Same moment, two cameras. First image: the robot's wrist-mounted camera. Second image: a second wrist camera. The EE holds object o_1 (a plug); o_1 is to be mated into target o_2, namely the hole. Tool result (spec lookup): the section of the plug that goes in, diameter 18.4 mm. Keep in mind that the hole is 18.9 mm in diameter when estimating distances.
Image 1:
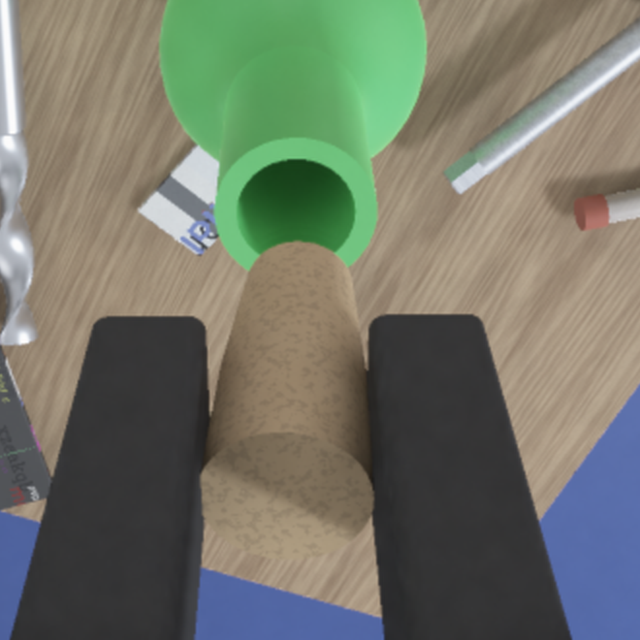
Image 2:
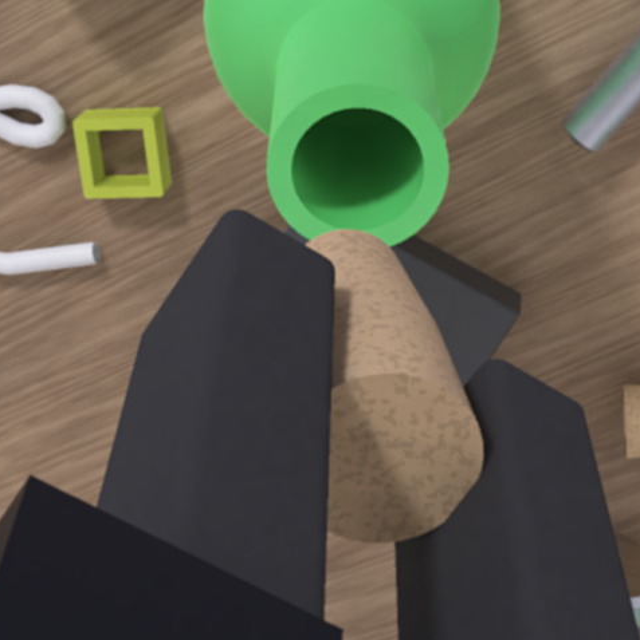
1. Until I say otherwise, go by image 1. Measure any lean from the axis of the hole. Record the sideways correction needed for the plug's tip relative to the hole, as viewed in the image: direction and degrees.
Left, 3°
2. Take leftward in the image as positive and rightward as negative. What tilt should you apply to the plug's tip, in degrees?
3°
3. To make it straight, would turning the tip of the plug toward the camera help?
No
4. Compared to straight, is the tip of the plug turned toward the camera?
Yes
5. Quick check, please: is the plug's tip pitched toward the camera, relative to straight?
Yes
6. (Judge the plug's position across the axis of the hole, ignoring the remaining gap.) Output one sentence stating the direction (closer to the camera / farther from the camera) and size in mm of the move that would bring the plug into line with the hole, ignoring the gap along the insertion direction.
Move it 3 mm farther from the camera.
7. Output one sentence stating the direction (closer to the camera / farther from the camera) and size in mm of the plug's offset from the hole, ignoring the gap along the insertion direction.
The plug is 3 mm closer to the camera.
